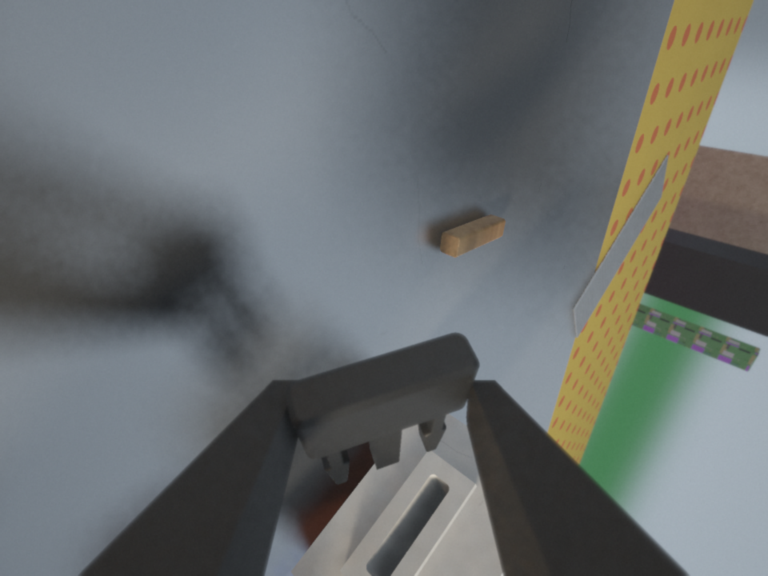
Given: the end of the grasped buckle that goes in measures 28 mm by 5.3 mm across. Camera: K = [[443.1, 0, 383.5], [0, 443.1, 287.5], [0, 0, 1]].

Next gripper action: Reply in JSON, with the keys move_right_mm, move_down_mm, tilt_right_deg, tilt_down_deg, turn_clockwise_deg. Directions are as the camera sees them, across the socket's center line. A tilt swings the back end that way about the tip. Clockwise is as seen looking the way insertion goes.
{"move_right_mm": -0.1, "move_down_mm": 10.5, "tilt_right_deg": -16, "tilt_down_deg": -3, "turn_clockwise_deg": -30}

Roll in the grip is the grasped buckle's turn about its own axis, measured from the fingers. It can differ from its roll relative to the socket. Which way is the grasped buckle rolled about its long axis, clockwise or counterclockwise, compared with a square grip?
Counterclockwise

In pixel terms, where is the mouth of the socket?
(408, 526)

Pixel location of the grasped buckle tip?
(384, 455)

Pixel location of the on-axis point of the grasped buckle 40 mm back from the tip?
(384, 382)

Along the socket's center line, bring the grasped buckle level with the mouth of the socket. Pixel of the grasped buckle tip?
(407, 484)
